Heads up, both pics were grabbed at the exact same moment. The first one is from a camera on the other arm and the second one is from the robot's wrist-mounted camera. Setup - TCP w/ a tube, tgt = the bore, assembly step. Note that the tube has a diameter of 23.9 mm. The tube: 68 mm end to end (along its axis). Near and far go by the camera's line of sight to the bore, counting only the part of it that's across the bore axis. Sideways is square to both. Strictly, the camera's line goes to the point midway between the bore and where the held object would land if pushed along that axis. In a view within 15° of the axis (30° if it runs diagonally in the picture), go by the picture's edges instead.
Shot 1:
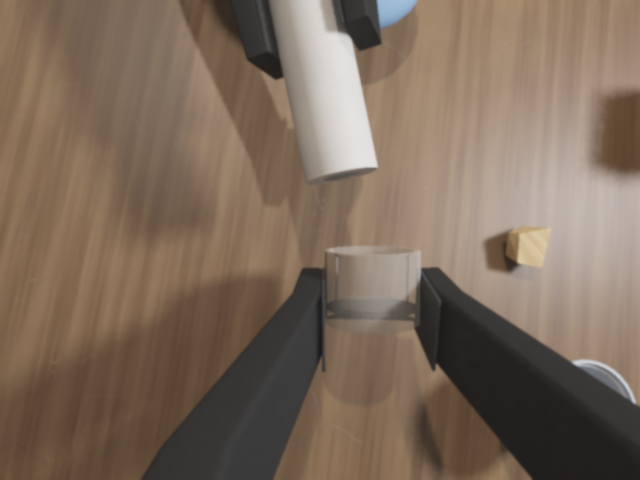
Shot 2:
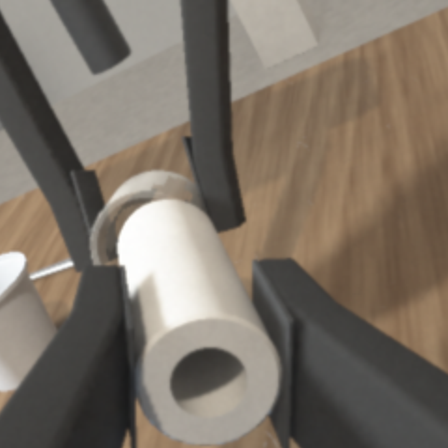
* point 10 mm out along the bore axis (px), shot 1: (372, 220)
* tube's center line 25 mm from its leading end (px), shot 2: (179, 285)

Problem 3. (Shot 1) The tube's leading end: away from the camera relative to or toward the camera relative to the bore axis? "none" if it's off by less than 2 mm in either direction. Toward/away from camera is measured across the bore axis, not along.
toward

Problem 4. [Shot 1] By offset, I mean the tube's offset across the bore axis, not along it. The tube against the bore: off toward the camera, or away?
toward the camera
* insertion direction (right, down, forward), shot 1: [0.00, 1.00, 0.08]
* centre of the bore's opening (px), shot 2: (148, 248)
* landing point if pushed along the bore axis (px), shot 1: (341, 251)
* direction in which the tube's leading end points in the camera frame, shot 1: [0.20, 0.98, 0.00]
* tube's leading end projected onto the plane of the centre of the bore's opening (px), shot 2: (179, 219)
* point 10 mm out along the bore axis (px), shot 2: (143, 260)
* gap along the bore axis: 24.6 mm
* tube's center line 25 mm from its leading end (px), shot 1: (326, 101)

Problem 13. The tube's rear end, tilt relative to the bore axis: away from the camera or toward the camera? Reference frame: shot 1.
away

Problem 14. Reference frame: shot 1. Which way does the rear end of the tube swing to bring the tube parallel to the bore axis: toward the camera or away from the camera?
toward
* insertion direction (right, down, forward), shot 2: [0.20, -0.26, 0.94]

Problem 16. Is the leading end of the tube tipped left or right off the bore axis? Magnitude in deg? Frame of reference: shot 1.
12° right
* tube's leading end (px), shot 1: (341, 176)
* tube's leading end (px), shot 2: (168, 247)
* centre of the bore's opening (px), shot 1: (371, 249)
